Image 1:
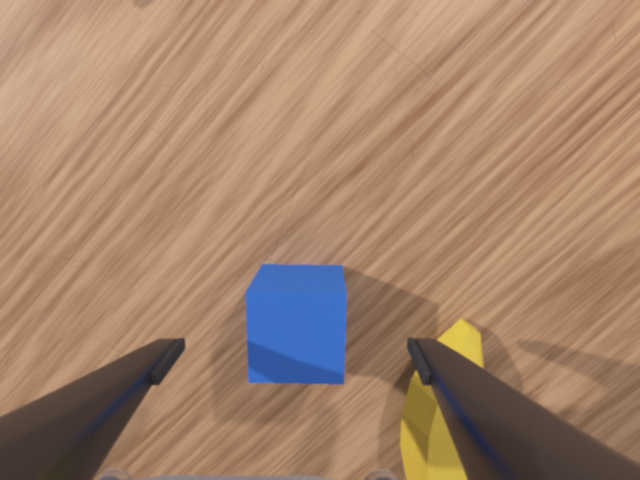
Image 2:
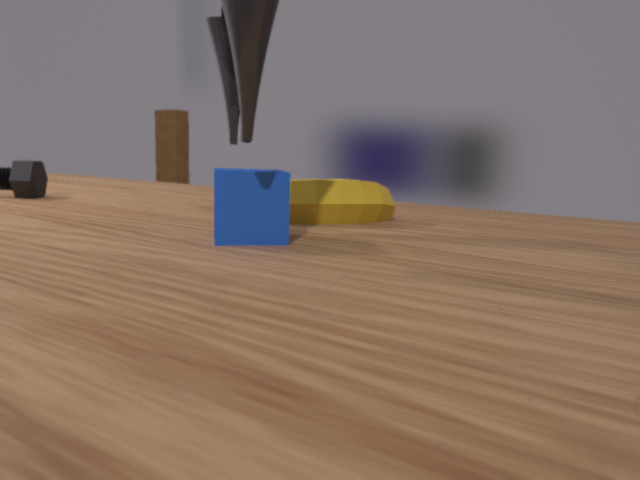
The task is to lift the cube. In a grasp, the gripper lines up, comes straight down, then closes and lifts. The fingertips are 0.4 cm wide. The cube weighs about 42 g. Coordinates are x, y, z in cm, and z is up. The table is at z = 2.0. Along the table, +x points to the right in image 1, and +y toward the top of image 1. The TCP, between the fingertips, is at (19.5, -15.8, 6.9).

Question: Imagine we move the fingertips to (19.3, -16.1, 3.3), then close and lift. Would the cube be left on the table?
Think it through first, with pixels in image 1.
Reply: Open fingertips: (211, 307) and (382, 307)
Their height above the table: 1.3 cm
Way in: clear.
The fingers overlap it by 2.3 cm from their tips.
Width at the pads: 3.5 cm
Once gripped, the pads press on it head-on.
Weight: about 42 g
Center of mass: (299, 318), 0.3 cm horizontally from the middle of where it's gripped
The pads can hold that.
Answer: No

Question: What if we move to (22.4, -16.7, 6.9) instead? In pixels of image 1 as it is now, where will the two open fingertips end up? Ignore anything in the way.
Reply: (271, 369) and (490, 368)
